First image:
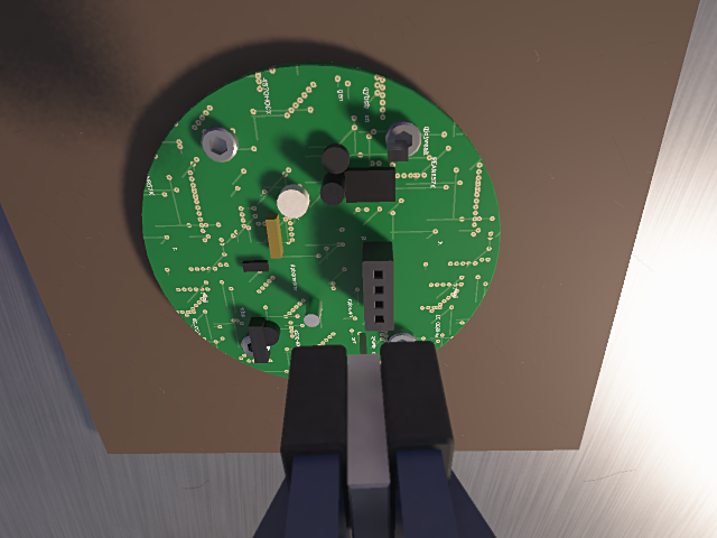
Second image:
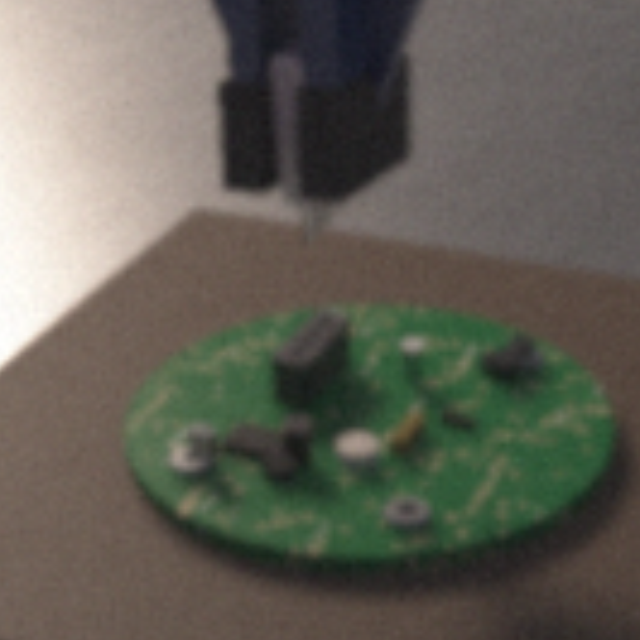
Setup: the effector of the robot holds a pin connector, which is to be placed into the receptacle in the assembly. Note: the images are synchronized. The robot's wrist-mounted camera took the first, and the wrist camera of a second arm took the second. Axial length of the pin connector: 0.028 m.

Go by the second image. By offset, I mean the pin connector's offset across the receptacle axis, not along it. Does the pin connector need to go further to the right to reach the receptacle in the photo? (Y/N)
N

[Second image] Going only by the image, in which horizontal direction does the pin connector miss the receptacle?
Rightward

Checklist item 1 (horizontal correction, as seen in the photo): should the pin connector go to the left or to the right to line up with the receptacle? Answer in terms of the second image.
Left

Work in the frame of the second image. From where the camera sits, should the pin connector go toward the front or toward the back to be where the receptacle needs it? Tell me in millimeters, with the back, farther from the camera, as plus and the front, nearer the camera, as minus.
+1.2 mm

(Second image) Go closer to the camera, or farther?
Farther.

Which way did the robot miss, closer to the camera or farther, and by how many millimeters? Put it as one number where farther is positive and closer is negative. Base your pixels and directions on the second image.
-1.2 mm
